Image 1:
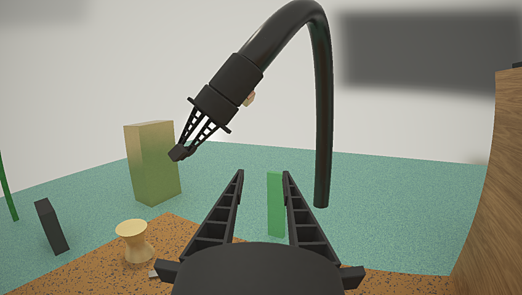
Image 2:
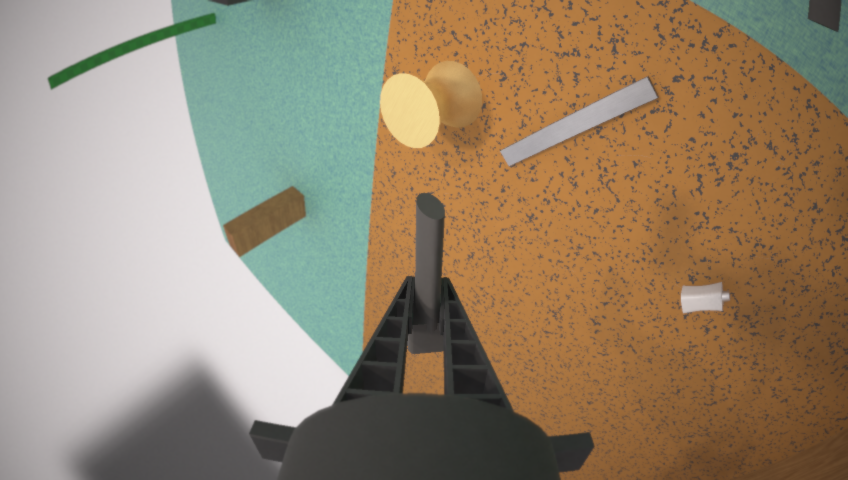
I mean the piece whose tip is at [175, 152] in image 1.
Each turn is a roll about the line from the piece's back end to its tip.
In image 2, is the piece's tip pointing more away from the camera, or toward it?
Away
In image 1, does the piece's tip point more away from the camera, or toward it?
Toward
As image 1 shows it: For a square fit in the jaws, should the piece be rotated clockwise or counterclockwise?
Counterclockwise
